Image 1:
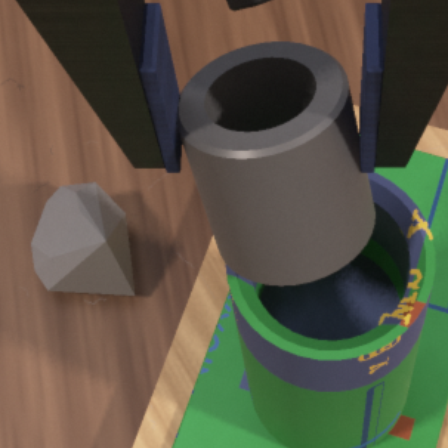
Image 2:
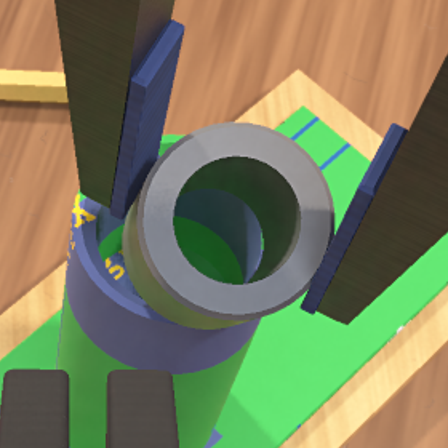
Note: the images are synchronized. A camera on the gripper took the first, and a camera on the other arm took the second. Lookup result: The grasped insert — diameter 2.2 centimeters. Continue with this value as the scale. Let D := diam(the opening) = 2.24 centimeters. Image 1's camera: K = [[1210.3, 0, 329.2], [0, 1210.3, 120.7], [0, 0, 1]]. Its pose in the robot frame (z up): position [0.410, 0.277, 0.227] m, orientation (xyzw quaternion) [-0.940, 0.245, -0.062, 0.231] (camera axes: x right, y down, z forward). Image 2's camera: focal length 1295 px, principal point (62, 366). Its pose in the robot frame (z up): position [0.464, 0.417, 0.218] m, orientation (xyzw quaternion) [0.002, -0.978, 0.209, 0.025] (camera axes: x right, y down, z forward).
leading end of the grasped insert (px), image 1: (295, 223)
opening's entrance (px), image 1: (330, 257)
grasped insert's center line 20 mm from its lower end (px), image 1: (265, 113)
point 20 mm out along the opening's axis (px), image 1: (331, 198)
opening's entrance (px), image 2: (181, 226)
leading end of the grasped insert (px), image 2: (208, 243)
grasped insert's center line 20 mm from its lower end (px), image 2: (232, 224)
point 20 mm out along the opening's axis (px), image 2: (203, 140)
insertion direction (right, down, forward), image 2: [-0.05, 0.41, 0.91]
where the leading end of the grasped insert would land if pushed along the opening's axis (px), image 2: (202, 260)
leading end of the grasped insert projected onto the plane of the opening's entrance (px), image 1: (296, 236)
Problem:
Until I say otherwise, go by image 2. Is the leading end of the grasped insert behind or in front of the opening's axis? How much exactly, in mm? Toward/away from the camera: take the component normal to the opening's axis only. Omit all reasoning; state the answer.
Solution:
in front, 4 mm
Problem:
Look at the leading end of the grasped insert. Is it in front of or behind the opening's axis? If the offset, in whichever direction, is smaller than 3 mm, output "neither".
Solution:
in front
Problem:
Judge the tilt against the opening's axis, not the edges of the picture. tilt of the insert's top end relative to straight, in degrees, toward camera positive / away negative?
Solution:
+23°
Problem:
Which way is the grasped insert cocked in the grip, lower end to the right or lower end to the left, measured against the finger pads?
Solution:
left
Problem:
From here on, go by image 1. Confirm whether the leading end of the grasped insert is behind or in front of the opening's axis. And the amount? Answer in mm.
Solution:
behind, 3 mm
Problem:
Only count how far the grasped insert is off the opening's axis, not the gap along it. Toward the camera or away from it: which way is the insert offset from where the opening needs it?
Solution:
Away
